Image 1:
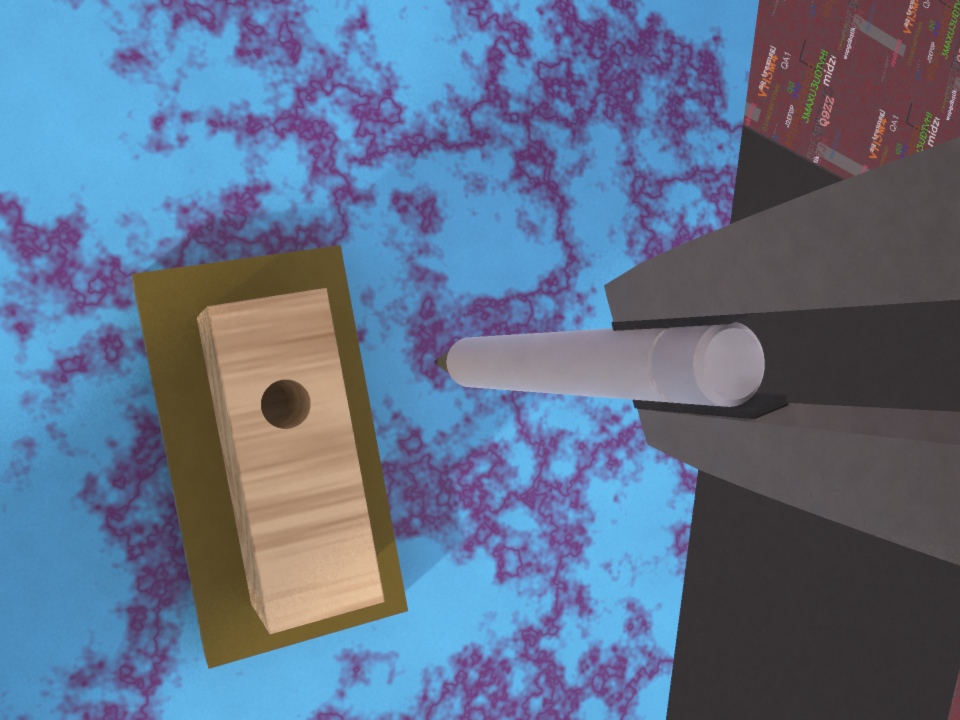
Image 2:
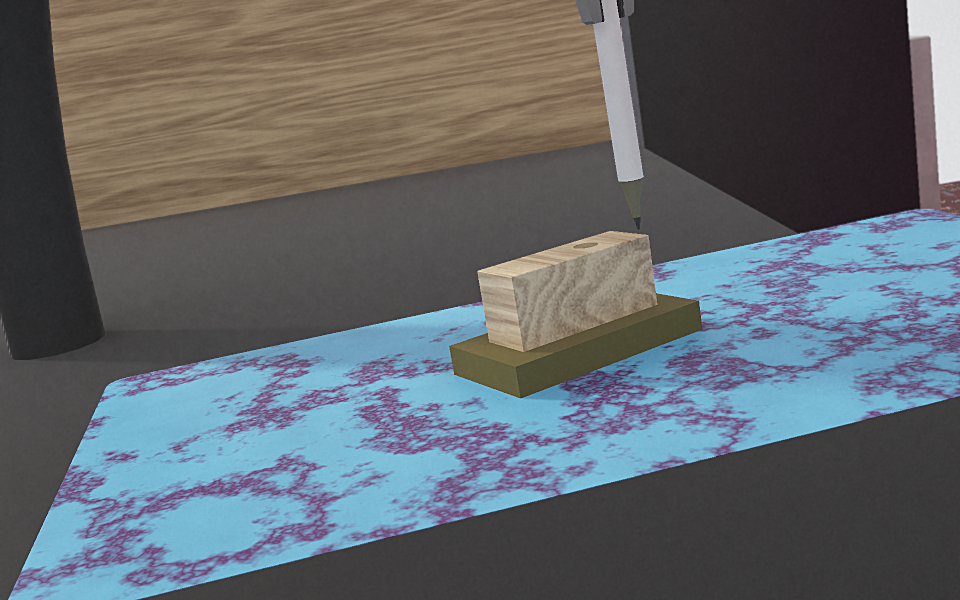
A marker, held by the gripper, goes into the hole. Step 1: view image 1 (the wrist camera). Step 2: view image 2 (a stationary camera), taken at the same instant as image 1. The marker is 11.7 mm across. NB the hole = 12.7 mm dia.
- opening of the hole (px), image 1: (286, 404)
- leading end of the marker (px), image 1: (436, 362)
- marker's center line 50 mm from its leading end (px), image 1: (513, 362)
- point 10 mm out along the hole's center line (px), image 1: (292, 404)
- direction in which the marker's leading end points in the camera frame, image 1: [-0.37, 0.00, 0.93]
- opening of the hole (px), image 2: (585, 245)
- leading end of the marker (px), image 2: (638, 229)
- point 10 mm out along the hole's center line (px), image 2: (583, 226)
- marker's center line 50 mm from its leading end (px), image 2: (622, 124)
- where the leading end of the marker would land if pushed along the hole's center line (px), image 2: (641, 250)
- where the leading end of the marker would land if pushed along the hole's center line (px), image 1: (424, 363)

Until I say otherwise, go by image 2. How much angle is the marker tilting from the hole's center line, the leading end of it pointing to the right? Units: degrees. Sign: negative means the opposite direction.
1

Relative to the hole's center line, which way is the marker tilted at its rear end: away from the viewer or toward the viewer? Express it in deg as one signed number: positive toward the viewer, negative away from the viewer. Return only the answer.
1

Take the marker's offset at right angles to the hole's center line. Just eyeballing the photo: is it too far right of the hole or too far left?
It's too far right.

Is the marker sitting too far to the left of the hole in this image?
No

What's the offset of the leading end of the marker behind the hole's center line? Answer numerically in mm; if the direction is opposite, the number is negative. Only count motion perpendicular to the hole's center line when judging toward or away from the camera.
-28.2

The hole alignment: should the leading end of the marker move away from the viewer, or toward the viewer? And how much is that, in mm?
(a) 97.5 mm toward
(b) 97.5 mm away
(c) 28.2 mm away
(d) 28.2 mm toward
c

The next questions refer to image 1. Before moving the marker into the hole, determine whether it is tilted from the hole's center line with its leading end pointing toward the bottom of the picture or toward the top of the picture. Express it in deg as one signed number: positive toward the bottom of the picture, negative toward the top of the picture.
-2

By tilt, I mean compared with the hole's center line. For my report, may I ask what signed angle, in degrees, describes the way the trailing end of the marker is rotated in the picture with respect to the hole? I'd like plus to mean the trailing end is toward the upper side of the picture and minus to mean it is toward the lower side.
-2°
